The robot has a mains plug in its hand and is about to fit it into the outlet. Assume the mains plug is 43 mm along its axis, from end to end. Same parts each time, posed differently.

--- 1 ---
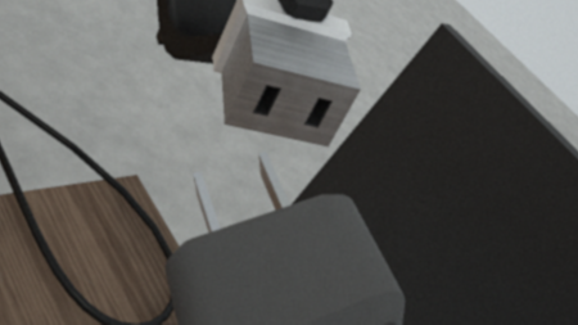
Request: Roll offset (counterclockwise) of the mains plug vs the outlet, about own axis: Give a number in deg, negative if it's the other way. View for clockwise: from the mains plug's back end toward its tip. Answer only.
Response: 25

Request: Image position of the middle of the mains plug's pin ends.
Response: (231, 171)

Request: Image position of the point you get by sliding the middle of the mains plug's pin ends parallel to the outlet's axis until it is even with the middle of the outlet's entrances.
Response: (225, 94)

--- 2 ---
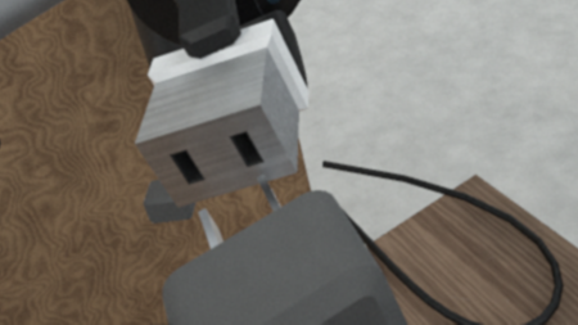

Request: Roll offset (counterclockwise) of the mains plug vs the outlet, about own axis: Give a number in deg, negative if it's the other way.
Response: -1

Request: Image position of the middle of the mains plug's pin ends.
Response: (237, 202)

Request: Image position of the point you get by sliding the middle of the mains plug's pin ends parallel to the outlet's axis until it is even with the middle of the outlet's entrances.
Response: (238, 191)

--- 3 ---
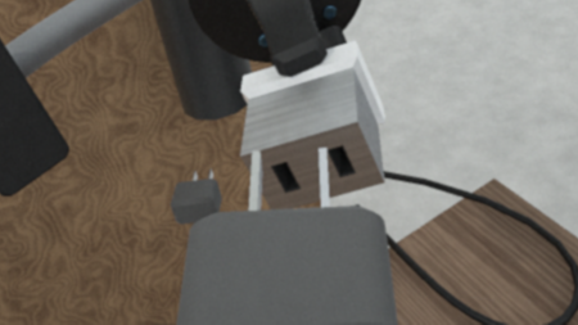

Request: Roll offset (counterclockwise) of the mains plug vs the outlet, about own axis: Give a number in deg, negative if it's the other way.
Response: -19

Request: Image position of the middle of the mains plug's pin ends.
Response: (290, 159)

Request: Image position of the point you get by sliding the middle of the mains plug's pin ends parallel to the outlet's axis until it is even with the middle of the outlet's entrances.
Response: (291, 128)

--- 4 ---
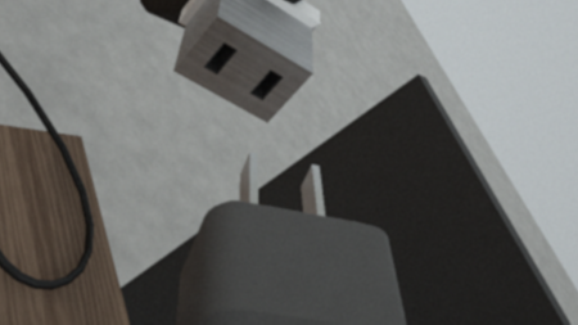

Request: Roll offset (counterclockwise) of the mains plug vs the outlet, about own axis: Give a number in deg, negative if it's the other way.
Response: 17

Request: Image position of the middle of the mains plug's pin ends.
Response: (279, 168)

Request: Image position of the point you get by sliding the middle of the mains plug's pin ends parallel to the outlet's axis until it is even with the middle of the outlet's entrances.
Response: (282, 80)

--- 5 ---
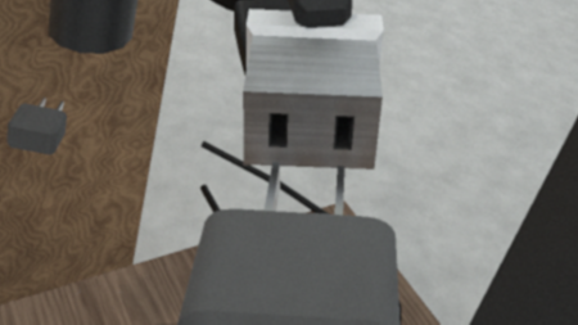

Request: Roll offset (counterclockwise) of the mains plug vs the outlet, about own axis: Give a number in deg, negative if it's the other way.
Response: 1

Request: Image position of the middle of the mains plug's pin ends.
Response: (308, 174)

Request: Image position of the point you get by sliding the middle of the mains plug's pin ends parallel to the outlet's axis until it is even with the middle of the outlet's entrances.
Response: (308, 168)

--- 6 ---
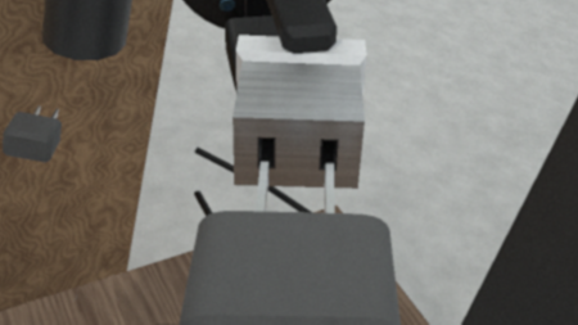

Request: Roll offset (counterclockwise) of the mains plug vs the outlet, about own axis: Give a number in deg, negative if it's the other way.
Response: 0

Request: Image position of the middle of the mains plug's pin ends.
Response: (296, 173)

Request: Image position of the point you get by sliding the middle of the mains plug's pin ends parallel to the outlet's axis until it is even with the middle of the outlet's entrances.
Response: (297, 154)
